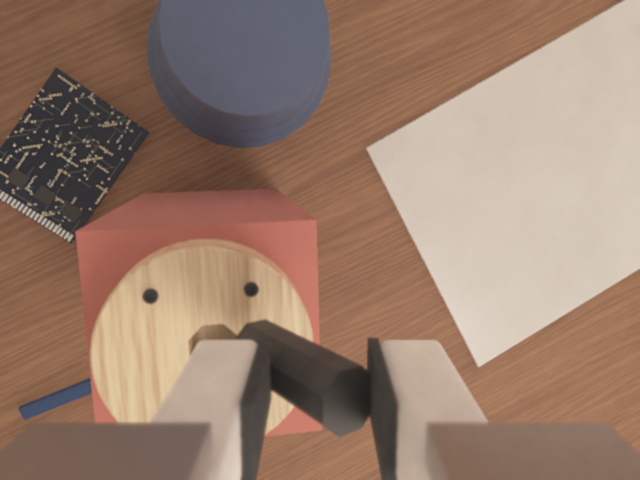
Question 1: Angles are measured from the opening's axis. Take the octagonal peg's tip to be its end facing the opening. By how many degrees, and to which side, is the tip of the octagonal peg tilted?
26° to the left
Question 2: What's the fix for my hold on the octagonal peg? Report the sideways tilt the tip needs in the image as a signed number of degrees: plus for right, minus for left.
26°
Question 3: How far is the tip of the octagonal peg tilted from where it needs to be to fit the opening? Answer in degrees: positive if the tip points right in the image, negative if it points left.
-26°
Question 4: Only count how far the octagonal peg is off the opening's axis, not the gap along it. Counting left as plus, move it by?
11 mm
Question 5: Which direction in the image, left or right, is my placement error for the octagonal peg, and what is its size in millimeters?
Right, 11 mm
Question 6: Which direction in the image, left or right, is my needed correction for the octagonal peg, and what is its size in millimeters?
Left, 11 mm
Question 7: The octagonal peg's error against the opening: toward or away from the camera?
Toward
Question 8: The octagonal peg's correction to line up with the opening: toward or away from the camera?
Away
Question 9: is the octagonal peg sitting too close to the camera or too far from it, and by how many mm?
too close to the camera, 4 mm
